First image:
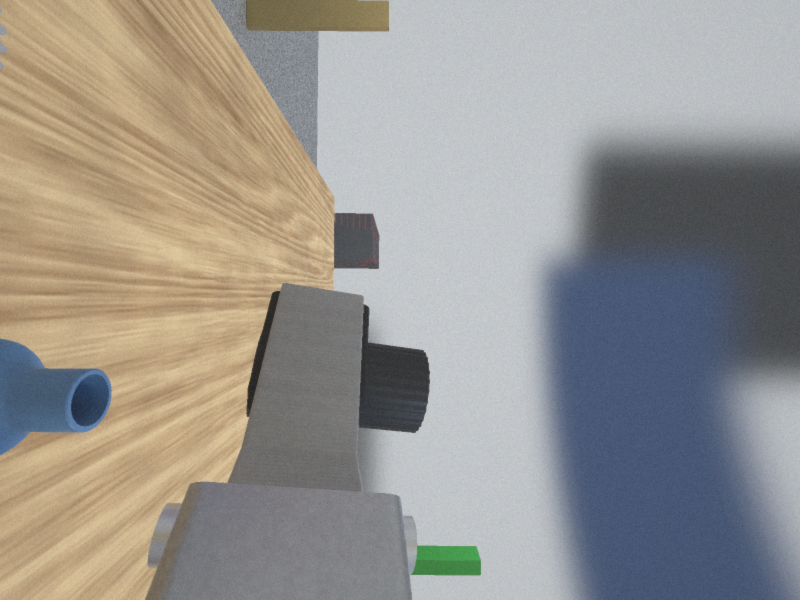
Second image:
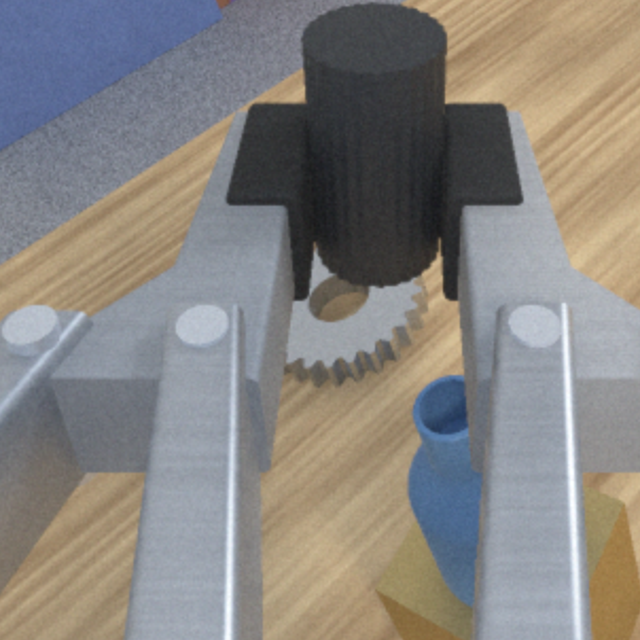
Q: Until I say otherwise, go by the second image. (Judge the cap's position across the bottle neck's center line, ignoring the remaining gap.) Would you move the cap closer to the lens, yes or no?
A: Yes

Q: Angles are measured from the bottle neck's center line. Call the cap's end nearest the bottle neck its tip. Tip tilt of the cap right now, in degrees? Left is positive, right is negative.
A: +14.3°

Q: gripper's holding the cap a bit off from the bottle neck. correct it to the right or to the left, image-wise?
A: to the right
